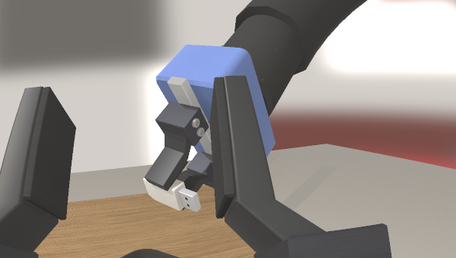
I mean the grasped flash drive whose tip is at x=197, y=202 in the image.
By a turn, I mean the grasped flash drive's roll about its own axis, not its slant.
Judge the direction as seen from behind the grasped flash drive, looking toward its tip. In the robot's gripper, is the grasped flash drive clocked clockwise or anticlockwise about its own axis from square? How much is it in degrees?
20° anticlockwise
